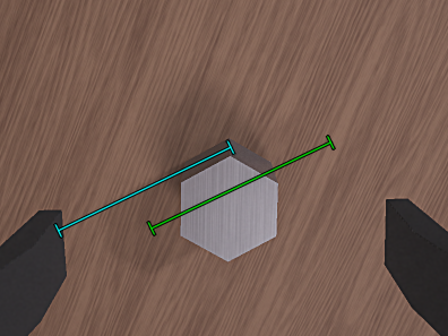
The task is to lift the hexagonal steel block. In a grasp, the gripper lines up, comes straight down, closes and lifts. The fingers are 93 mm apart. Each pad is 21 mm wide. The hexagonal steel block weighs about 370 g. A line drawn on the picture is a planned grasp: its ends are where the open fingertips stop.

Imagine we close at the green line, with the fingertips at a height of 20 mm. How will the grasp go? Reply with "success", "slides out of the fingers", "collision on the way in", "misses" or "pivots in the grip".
success
